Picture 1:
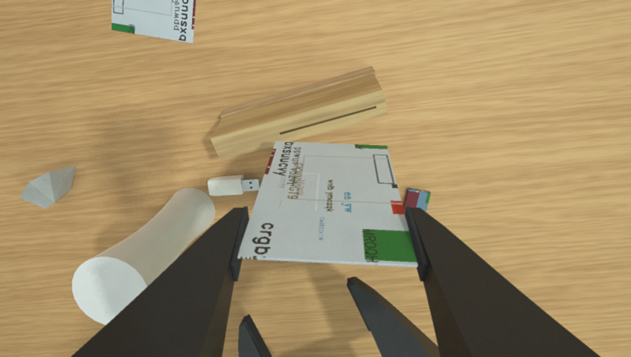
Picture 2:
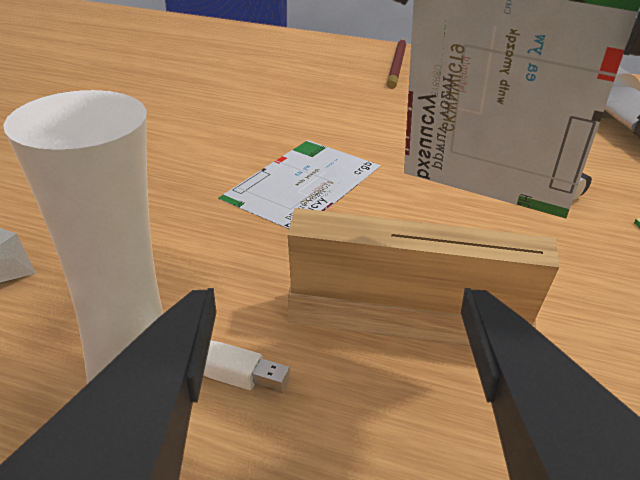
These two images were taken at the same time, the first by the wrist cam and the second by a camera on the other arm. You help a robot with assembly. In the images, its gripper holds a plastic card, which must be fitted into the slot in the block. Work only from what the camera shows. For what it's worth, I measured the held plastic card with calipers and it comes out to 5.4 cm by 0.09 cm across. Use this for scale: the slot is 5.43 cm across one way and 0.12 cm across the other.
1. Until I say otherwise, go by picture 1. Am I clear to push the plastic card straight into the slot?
No. Tilt the plastic card's rear end 3° right, pivoting on its tip. Turn it 17° counterclockwise, as seen from its rear end. Shift the plastic card 0.7 mm left and 2.3 mm to the near side. Then push it straight in.
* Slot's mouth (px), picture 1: [327, 120]
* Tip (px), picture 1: [330, 144]
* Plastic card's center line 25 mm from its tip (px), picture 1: [330, 167]
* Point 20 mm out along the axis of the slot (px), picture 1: [328, 134]
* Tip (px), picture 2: [481, 194]
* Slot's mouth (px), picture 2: [466, 243]
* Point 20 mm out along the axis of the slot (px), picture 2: [476, 205]
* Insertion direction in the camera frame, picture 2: [0.01, 0.66, 0.75]
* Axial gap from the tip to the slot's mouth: 27.3 mm
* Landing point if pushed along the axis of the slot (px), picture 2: [467, 248]
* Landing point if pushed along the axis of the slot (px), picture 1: [328, 124]

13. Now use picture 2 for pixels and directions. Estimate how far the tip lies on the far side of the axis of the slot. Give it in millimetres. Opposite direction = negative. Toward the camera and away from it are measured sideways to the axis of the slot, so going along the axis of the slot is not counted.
-2.2

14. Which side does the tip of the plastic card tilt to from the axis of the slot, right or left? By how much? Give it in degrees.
Right, 3°
